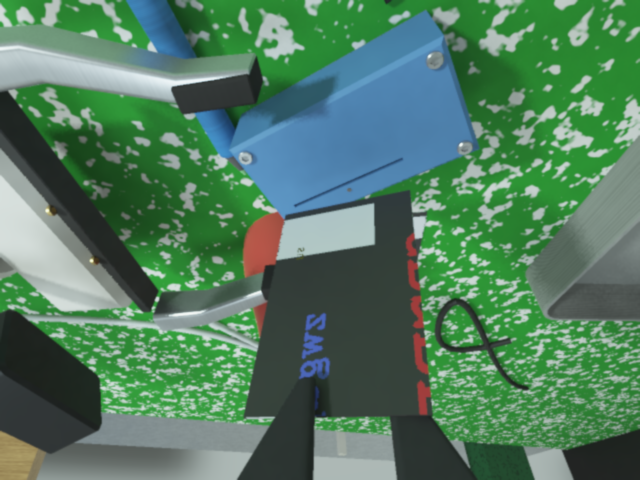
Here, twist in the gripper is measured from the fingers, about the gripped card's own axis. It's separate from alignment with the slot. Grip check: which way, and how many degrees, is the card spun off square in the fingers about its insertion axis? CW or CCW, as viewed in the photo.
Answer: CCW 15°

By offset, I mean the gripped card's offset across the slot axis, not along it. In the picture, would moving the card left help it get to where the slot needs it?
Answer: No

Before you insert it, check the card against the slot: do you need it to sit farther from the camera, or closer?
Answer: Farther

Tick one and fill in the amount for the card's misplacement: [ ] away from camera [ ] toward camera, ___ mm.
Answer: Toward camera, 2.4 mm

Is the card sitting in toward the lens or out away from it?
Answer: in

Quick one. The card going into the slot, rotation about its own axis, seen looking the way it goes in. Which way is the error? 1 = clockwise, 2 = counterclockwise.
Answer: 1

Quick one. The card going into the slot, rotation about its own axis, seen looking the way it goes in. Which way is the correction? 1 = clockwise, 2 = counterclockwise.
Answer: 2

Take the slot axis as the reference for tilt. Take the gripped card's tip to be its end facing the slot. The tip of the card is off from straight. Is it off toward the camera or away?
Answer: toward

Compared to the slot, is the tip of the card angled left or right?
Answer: Right.

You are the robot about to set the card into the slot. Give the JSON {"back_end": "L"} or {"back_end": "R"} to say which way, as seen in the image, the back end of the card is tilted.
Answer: {"back_end": "L"}
